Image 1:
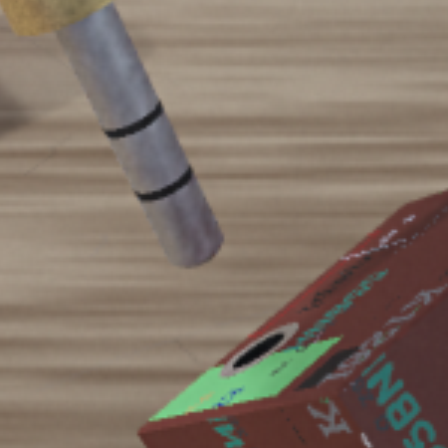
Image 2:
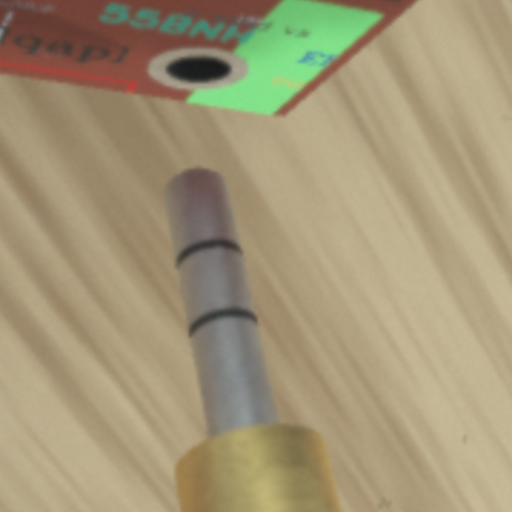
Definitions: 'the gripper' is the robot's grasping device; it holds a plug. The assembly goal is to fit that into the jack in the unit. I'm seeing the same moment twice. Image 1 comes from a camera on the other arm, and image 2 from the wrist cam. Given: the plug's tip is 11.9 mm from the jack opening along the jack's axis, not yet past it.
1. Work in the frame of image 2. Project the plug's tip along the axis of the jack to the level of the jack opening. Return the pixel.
(193, 69)
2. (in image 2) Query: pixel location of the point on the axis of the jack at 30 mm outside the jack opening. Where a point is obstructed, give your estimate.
(200, 363)
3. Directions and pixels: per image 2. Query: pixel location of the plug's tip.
(193, 181)
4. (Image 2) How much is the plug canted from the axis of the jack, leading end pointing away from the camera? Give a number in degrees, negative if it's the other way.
16
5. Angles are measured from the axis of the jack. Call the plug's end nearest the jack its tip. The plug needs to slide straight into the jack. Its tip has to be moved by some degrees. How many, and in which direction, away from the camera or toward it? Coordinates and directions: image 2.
16 degrees, toward the camera.
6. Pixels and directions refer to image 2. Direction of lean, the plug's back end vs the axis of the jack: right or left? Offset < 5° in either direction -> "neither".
right
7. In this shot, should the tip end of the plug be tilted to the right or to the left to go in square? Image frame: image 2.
It should be tilted to the right.
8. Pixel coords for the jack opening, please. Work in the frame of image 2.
(198, 69)
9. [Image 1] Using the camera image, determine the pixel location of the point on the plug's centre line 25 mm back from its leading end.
(97, 45)
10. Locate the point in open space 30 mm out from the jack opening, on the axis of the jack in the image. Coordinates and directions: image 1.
(101, 110)
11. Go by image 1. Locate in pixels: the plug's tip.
(200, 255)
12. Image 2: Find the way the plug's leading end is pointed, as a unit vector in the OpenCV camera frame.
[-0.19, -0.82, 0.53]
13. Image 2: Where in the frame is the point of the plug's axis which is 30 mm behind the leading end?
(250, 460)
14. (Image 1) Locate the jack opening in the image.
(259, 350)
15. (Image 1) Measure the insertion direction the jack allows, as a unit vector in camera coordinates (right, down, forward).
[0.55, 0.79, 0.26]
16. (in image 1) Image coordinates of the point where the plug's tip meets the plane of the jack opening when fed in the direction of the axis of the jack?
(260, 348)
